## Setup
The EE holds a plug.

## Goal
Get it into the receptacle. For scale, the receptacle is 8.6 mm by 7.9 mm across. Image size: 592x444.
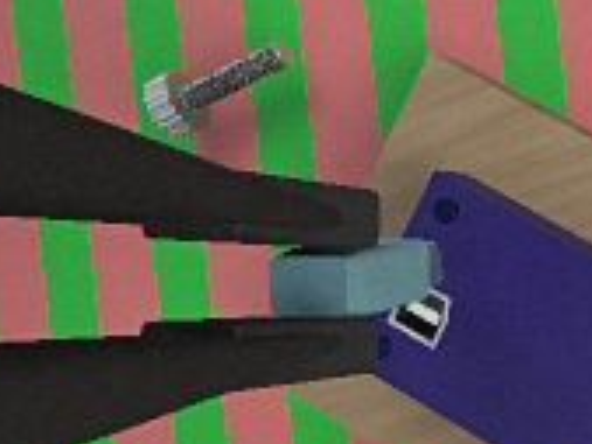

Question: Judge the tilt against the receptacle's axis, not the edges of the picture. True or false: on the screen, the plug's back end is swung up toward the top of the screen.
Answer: False
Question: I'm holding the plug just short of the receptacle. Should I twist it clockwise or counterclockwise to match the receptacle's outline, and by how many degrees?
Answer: Clockwise, 28 degrees.
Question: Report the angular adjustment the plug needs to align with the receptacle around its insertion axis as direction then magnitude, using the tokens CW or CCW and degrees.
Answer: CW 28
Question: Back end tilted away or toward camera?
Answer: away
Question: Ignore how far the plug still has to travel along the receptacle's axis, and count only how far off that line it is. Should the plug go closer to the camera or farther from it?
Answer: Farther
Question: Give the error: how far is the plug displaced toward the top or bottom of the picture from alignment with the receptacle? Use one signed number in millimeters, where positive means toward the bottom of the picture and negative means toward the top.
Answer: -9 mm
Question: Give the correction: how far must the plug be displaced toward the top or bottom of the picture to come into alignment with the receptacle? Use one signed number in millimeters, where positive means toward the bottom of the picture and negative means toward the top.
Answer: +9 mm
